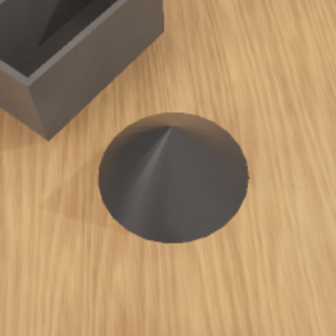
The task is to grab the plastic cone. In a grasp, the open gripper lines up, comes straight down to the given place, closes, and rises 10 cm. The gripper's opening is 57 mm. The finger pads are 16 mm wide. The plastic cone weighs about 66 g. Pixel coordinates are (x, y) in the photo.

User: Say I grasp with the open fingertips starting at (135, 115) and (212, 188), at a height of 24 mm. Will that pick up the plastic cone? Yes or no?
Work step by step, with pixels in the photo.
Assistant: Way in: clear.
The fingers overlap it by 18 mm from their tips.
They meet a corner or a slope.
That's too steep for friction to hold.
Answer: No
